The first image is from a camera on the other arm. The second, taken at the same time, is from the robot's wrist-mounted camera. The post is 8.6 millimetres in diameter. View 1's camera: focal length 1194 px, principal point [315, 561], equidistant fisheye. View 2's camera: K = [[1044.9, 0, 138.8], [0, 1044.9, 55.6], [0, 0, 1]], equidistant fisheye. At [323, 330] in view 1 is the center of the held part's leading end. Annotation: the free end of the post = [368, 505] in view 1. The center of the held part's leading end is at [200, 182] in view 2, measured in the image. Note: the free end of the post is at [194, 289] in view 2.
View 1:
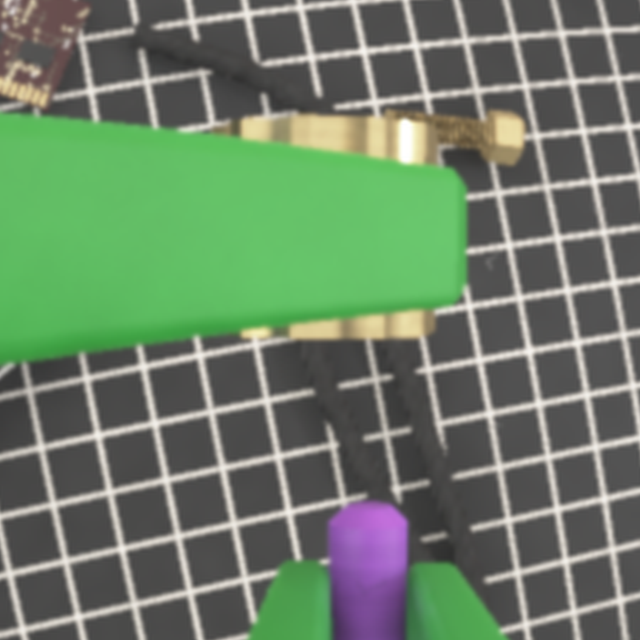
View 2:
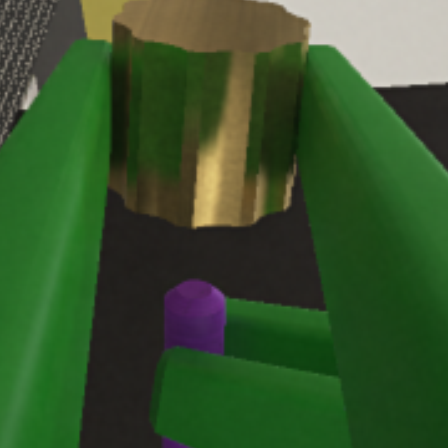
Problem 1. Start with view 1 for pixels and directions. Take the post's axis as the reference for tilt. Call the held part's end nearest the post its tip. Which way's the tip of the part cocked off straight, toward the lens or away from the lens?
Away
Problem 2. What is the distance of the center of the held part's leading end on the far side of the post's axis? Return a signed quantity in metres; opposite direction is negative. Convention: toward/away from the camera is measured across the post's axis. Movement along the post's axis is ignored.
-0.002
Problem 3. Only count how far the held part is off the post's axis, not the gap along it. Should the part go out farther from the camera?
Yes
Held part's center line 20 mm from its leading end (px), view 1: [324, 142]
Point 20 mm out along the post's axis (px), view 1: [368, 322]
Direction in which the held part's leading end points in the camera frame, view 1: [-0.01, 0.96, 0.26]
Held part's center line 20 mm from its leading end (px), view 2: [211, 32]
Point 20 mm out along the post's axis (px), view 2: [197, 160]
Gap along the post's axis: 0.019 m
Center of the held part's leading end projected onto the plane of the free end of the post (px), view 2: [198, 309]
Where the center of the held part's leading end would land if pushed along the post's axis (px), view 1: [324, 509]
